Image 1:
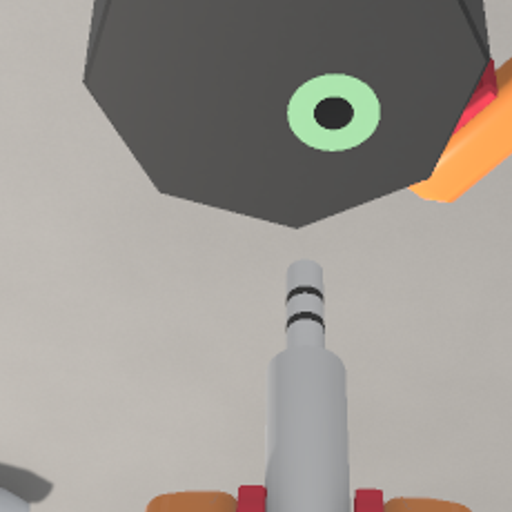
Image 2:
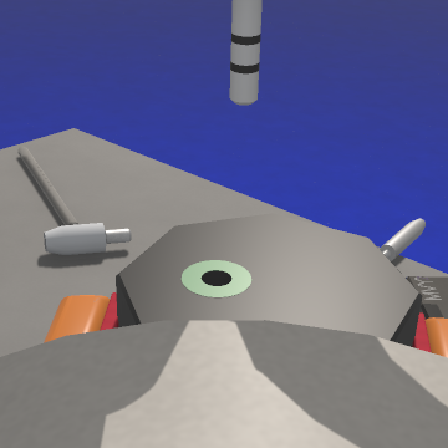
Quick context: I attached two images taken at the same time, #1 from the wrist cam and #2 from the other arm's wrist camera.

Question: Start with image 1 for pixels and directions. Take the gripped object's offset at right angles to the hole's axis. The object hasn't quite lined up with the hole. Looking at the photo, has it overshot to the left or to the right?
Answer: It has overshot to the left.
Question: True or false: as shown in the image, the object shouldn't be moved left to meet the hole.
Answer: True
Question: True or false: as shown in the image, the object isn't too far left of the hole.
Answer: False
